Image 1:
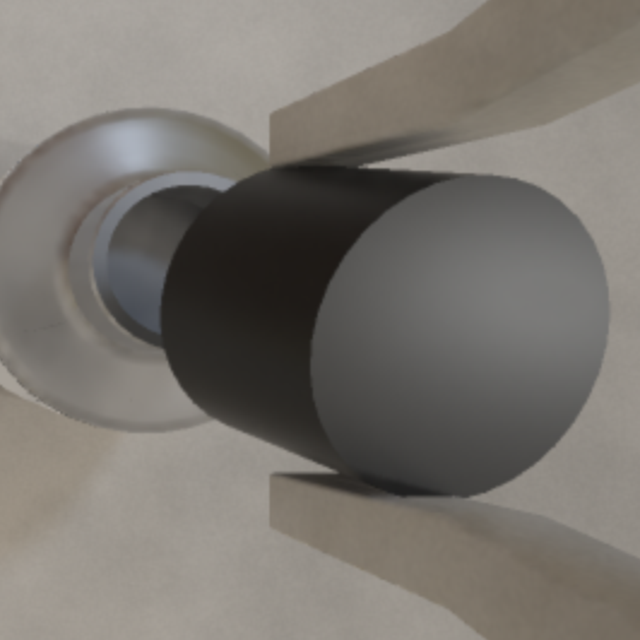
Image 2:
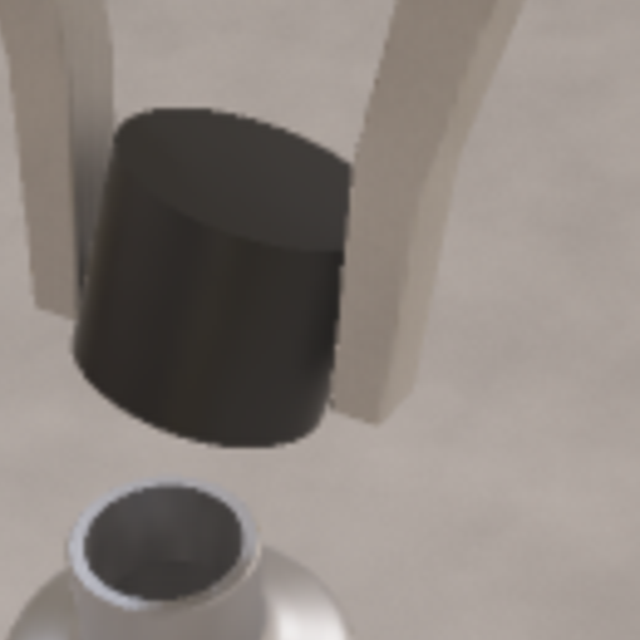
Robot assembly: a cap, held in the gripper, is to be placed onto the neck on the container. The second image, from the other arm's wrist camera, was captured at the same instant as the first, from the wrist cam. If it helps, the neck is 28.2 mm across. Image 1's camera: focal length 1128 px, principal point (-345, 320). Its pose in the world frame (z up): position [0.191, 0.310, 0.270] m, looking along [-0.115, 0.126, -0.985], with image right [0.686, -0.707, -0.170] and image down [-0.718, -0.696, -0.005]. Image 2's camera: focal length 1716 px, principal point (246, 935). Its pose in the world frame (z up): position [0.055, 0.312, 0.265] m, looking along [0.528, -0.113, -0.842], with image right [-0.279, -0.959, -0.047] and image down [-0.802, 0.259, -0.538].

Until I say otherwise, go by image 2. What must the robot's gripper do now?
Tilt the cap's back end 19 degrees left and 9 degrees towards the camera, pivoting on its leading end. Shift the cap 0.72 cm left and 0.12 cm away from the camera. Then push it straight on.
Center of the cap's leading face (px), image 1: (285, 301)
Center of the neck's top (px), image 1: (187, 261)
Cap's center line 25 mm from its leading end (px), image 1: (453, 340)
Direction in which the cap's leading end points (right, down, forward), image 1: [-0.14, -0.17, 0.97]
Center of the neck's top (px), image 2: (163, 541)
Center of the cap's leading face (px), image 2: (199, 374)
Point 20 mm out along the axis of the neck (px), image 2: (150, 432)
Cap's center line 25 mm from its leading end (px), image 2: (251, 185)
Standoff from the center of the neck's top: 2.96 cm
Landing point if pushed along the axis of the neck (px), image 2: (214, 542)
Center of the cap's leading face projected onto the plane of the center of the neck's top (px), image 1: (209, 305)
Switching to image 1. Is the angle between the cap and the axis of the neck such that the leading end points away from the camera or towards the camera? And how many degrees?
Towards, 17 degrees
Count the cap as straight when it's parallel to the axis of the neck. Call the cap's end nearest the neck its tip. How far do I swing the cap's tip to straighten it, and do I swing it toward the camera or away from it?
17°, away from the camera
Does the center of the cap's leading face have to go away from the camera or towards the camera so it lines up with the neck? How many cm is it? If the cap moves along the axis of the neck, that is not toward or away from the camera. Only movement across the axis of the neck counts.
Towards, 0.23 cm
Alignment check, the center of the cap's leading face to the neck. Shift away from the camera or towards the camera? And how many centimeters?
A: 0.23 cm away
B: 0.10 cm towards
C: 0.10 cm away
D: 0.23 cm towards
D
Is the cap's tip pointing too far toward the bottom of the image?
No
